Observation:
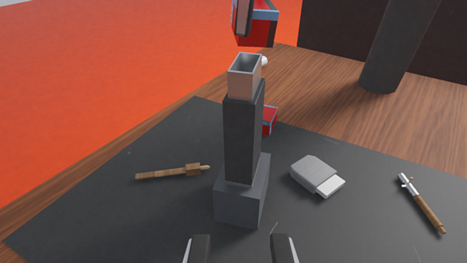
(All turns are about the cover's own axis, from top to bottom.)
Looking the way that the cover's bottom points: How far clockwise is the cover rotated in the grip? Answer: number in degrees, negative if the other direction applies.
-22
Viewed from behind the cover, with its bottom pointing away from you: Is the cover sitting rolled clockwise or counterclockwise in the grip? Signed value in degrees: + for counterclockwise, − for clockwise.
22
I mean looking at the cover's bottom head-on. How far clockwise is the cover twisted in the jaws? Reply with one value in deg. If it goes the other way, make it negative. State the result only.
22
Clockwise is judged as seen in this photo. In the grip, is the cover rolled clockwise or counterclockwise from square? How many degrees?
Counterclockwise, 22°
